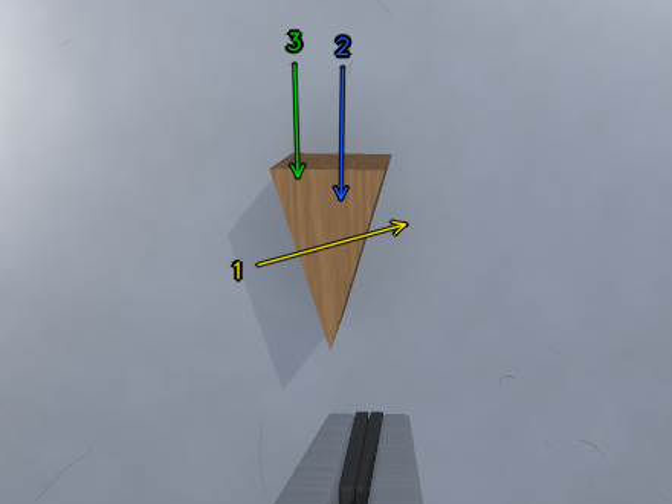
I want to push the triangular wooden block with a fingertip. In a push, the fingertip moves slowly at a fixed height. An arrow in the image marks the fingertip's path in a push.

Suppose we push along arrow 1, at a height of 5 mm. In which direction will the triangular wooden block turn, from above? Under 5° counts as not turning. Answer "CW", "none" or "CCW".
CCW

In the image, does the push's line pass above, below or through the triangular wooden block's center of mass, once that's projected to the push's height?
Below it

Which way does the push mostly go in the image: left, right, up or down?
right

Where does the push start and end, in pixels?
From (257, 265) to (405, 224)
